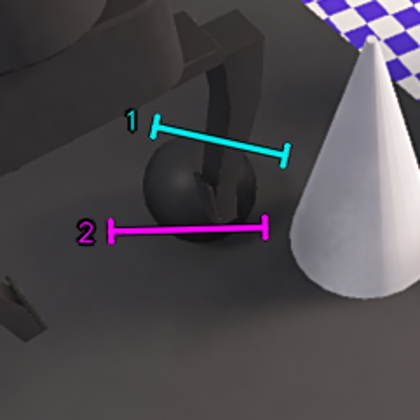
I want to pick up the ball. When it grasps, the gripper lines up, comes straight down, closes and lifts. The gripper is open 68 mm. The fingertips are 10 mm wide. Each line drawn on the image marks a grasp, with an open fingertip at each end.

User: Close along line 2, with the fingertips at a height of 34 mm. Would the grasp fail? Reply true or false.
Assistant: true
